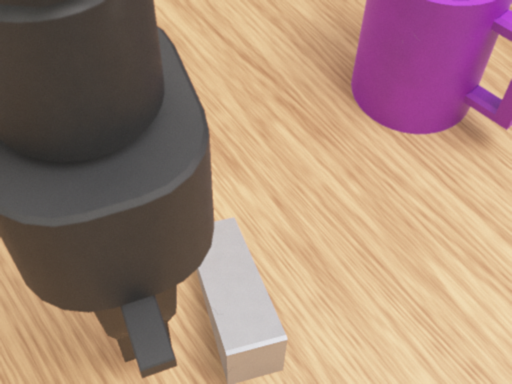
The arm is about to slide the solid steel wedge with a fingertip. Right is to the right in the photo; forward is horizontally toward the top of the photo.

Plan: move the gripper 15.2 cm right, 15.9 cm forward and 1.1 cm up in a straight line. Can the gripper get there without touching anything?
No
